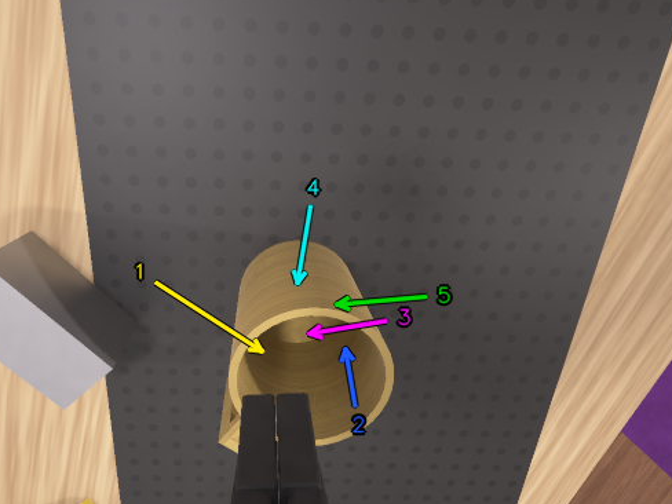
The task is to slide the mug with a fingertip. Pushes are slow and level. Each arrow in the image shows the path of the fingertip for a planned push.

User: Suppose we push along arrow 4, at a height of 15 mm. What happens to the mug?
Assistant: It slides along with almost no turn.
